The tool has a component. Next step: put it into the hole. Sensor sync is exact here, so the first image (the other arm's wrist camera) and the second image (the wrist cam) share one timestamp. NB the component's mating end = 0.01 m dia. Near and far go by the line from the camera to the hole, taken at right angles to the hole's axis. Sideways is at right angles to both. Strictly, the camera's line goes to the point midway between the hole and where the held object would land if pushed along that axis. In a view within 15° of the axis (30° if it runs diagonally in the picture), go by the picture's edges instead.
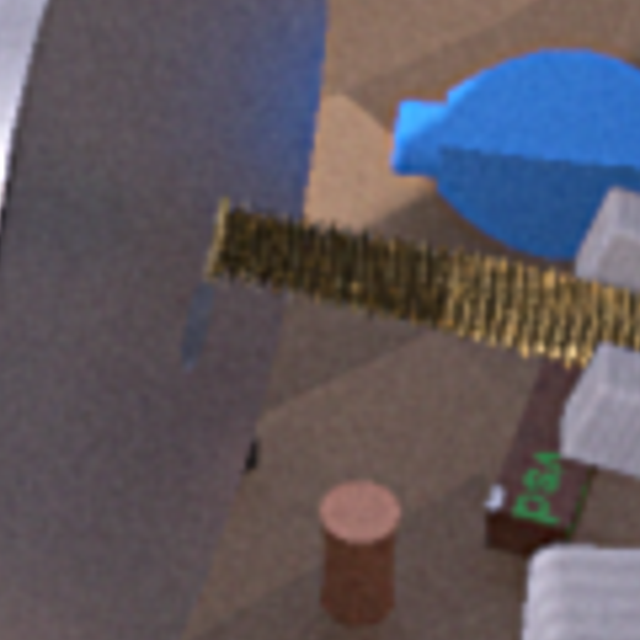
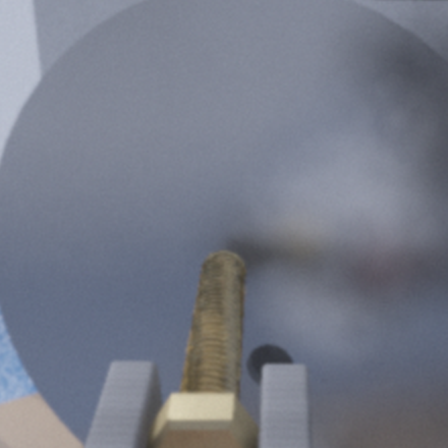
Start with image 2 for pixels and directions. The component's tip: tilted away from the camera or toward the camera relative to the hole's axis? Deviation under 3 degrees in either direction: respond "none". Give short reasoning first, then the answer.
If it were straight, the component would be seen about 21° from end-on
It's seen about 28° from end-on
Its rear end leans 28 - 21 = 7° away from the camera, so its tip points toward the camera
Answer: Toward

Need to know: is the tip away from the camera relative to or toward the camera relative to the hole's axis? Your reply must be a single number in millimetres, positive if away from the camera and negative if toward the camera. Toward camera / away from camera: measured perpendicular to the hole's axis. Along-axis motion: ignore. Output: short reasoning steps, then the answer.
Image 2: tip at (223, 270), hole at (270, 366)
Image 1: tip at (212, 238), hole at (197, 324)
Let g be the gap along the axis, d the offset away from image 2's camera, and s the offset to the right in image 2
s ≈ -20.3 mm
In image 2 it looks -15.4 mm out along the axis: 0.44 g + 0.89 d + 0.13 s = -15.4
In image 1 it looks -0.2 mm out along the axis: 0.97 g + 0.08 d + 0.23 s = -0.2
Solving: g = 6.0 mm, d = -17.3 mm
Answer: -17.3
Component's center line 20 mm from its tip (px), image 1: (390, 278)
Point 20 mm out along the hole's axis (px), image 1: (357, 358)
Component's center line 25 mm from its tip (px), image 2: (216, 333)
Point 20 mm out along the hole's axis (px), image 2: (254, 404)
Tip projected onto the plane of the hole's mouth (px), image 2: (230, 263)
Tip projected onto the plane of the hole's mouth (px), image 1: (160, 227)

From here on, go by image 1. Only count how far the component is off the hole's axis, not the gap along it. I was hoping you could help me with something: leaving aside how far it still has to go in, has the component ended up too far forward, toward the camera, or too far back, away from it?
forward
